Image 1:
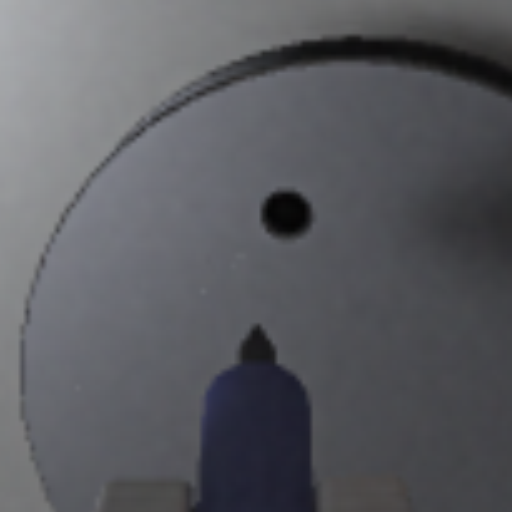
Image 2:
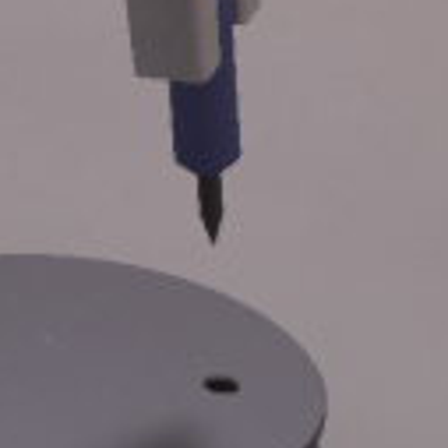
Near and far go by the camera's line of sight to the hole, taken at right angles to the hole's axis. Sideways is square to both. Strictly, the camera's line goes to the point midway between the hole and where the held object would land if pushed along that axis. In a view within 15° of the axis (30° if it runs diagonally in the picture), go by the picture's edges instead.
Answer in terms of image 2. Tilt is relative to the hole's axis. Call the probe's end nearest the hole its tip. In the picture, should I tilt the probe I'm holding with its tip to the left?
Yes
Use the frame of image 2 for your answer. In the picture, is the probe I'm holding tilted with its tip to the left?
No
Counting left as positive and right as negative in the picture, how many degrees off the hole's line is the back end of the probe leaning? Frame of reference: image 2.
9°
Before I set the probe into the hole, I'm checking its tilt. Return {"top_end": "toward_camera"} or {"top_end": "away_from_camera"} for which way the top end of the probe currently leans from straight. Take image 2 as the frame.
{"top_end": "toward_camera"}
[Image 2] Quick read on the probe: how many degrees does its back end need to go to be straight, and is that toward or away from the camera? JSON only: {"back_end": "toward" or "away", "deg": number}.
{"back_end": "away", "deg": 6}
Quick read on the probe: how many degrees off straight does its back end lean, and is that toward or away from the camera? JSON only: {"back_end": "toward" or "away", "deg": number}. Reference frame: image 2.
{"back_end": "toward", "deg": 6}
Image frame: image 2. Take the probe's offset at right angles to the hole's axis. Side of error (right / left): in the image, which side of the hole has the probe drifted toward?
Left
